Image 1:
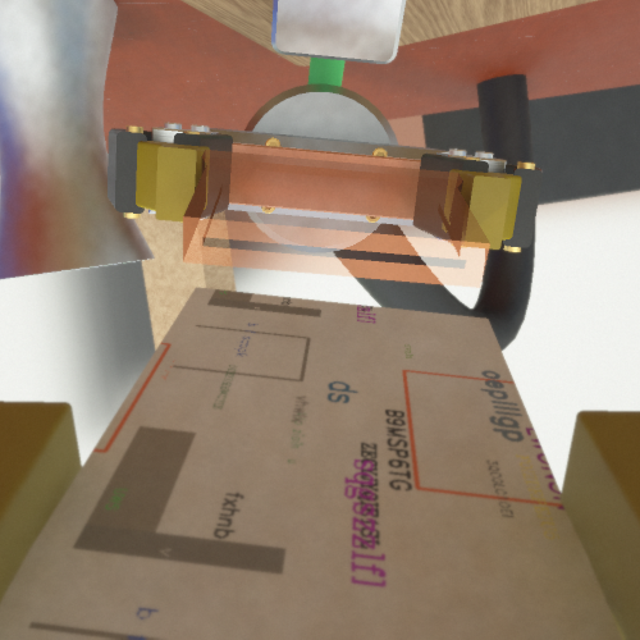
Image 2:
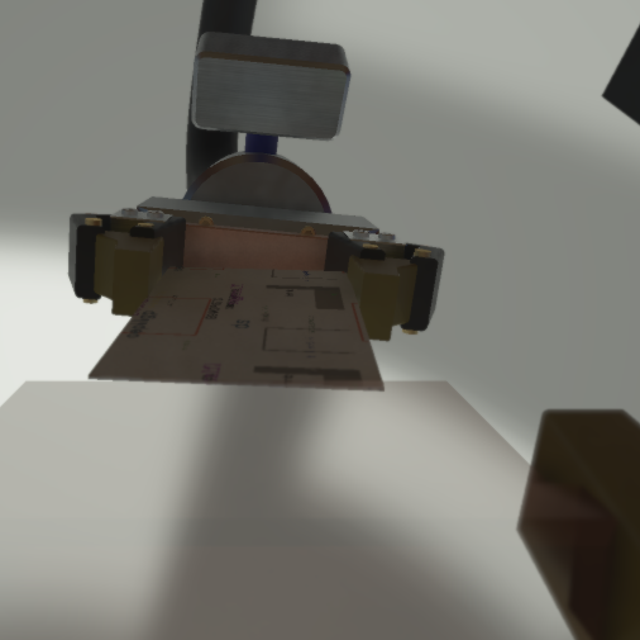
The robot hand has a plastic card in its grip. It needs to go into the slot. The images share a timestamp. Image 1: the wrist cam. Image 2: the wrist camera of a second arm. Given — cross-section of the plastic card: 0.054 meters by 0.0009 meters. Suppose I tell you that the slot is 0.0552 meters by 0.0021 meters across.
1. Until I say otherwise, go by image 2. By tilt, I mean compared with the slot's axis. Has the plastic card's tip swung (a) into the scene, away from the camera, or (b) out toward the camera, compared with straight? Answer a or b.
a

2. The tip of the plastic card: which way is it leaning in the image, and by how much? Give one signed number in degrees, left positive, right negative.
5°

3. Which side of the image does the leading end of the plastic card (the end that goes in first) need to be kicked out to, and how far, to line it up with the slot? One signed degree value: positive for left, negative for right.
-5°

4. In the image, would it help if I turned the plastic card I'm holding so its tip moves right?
Yes

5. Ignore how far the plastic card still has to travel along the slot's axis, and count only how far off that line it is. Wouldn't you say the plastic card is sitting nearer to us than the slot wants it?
No
